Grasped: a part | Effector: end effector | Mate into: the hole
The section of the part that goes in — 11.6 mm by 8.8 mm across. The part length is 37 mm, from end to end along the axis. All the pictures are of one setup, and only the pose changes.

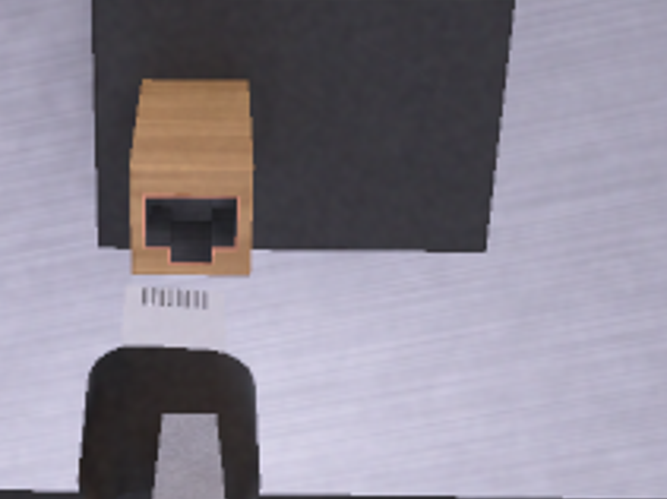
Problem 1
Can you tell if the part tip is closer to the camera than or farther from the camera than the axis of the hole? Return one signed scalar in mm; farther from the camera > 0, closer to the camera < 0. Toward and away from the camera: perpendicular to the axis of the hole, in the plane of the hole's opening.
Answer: 0.1

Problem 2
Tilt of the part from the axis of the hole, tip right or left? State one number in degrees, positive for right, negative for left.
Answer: -1

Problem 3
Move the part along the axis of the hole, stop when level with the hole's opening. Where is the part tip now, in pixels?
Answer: [178, 223]

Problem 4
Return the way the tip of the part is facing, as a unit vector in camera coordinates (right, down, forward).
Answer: [0.02, -0.63, 0.78]

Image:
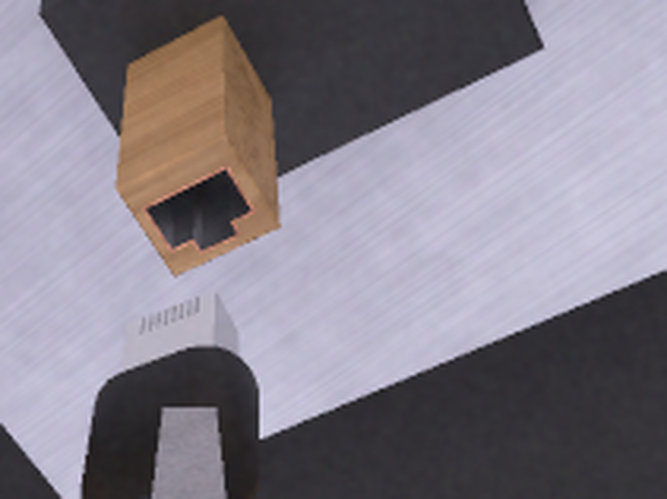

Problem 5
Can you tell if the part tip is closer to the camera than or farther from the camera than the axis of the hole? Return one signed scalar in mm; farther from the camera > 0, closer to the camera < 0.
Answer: 1.2

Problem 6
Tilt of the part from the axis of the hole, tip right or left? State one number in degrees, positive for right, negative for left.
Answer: 2

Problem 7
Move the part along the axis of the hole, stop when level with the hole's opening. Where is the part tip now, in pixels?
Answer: [185, 217]

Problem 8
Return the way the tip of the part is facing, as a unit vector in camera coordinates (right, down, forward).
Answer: [0.06, -0.58, 0.81]
